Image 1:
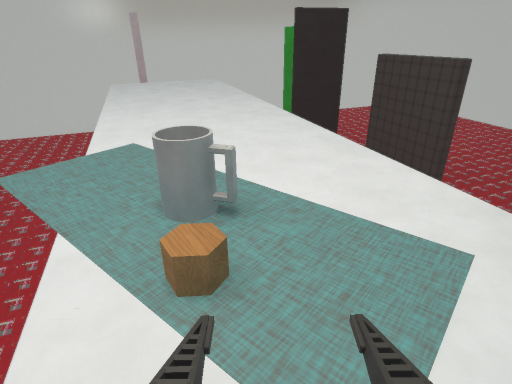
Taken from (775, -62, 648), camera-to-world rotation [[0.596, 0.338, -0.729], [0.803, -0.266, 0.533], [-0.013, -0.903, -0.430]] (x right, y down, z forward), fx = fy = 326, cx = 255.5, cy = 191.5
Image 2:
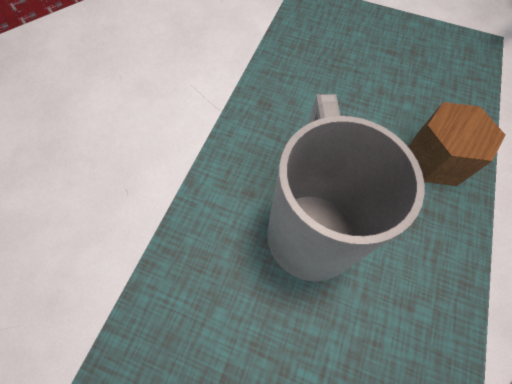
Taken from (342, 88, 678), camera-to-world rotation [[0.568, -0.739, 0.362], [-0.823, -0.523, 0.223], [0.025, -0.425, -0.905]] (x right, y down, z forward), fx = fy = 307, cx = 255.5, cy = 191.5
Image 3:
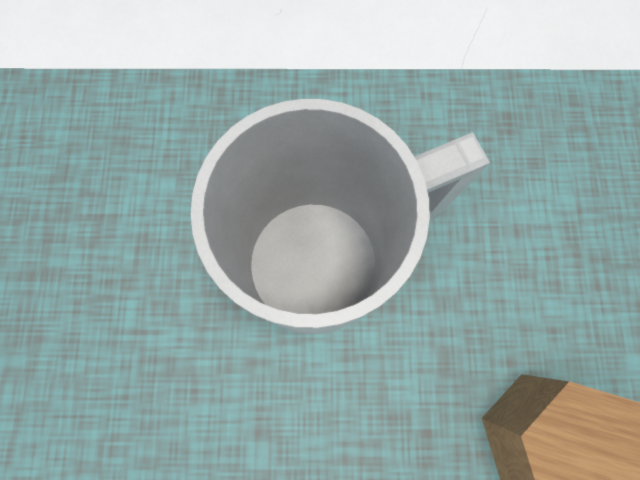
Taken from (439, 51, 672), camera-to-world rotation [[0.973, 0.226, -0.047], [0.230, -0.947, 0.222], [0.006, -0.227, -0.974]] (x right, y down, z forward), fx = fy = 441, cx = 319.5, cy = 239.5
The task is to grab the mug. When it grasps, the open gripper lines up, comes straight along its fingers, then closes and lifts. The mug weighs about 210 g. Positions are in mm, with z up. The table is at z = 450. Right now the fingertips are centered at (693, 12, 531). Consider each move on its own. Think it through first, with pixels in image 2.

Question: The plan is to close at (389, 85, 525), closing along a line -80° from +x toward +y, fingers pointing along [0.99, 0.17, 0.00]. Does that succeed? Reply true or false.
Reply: Open fingertips: (251, 230) and (366, 282)
Their height above the table: 75 mm
Way in: clear.
Between the pads: nothing. They close 4 mm short of it.
Answer: false

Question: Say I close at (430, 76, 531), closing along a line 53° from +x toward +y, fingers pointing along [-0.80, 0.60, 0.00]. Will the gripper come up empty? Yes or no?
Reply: Open fingertips: (337, 151) and (392, 254)
Their height above the table: 81 mm
Way in: a finger hits the mug at (360, 145).
Answer: Yes
